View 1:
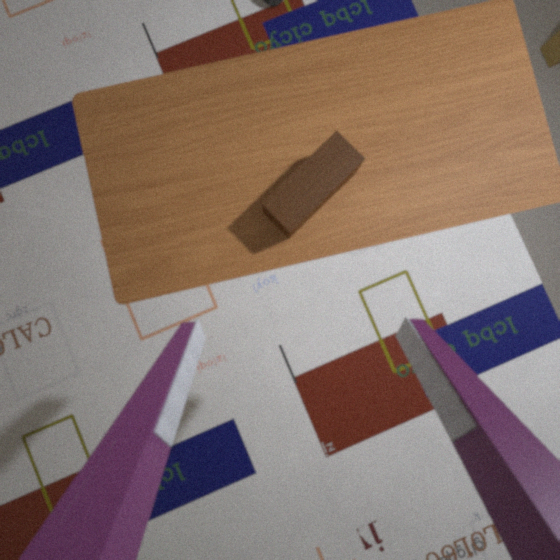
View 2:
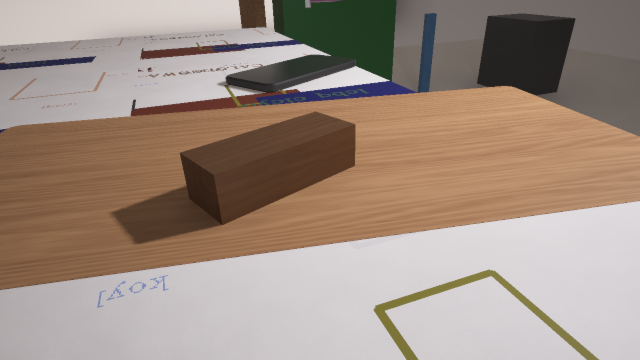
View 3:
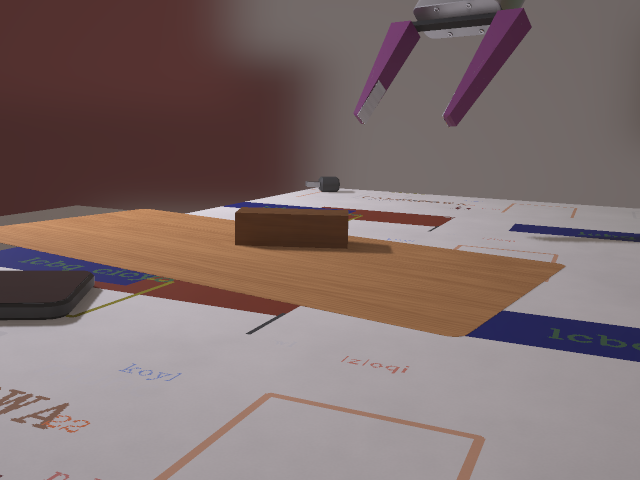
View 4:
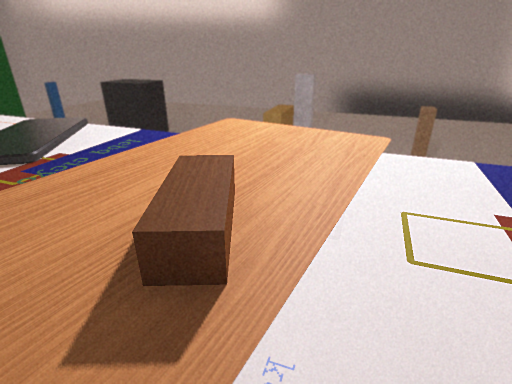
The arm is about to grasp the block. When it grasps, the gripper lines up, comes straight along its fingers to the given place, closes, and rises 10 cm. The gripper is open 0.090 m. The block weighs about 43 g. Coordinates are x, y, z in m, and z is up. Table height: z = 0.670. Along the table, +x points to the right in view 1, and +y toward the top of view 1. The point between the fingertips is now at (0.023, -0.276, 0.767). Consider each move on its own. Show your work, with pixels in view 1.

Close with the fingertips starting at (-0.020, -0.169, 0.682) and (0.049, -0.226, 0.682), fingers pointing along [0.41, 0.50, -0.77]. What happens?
Open fingertips: (241, 184) and (321, 250)
Their height above the table: 0.012 m
Way in: clear.
The fingers overlap it by 0.015 m from their tips.
Width at the pads: 0.033 m
Once gripped, the pads press on it head-on.
Weight: about 43 g
Center of mass: (311, 188)
The pads can hold that.
Answer: It's held firmly, and lifts cleanly.

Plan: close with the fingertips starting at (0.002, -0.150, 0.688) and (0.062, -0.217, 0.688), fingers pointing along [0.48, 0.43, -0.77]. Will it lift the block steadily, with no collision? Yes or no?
Open fingertips: (266, 159) and (338, 238)
Their height above the table: 0.018 m
Way in: clear.
The fingers overlap it by 0.014 m from their tips.
Width at the pads: 0.033 m
Once gripped, the pads press on it head-on.
Weight: about 43 g
Center of mass: (311, 188)
The pads can hold that.
Answer: Yes

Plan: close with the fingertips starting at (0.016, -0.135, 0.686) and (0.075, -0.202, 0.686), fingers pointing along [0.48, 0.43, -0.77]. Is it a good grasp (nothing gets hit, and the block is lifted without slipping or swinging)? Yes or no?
Open fingertips: (282, 143) and (353, 221)
Their height above the table: 0.016 m
Way in: clear.
The fingers overlap it by 0.018 m from their tips.
Width at the pads: 0.033 m
Once gripped, the pads press on it head-on.
Weight: about 43 g
Center of mass: (311, 188)
The pads can hold that.
Answer: Yes

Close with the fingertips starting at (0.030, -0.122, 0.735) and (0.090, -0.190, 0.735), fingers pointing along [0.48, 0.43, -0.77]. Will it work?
Open fingertips: (307, 71) and (404, 177)
Their height above the table: 0.065 m
Way in: clear.
Between the pads: nothing. They close 0.055 m to the side of it.
Answer: No

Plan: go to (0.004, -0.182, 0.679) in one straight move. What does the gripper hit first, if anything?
Path of the gripper's tip: (301, 327) to (268, 200)
Height above the table: 0.097 m to 0.009 m
After 0.118 m, a finger hits the block at (325, 198).
Answer: The block

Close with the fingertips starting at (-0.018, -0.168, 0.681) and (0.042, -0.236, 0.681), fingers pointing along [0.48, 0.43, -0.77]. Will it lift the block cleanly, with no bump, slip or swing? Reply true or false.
Open fingertips: (244, 184) and (313, 261)
Their height above the table: 0.011 m
Way in: clear.
The fingers overlap it by 0.012 m from their tips.
Width at the pads: 0.032 m
Once gripped, the pads press on it head-on.
Weight: about 43 g
Center of mass: (311, 188)
The pads can hold that.
Answer: true

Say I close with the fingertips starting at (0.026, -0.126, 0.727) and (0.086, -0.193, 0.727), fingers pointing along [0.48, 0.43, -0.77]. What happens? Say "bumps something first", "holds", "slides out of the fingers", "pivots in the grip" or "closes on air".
Open fingertips: (299, 88) and (391, 189)
Their height above the table: 0.057 m
Way in: clear.
Between the pads: nothing. They close 0.036 m short of it.
Answer: closes on air
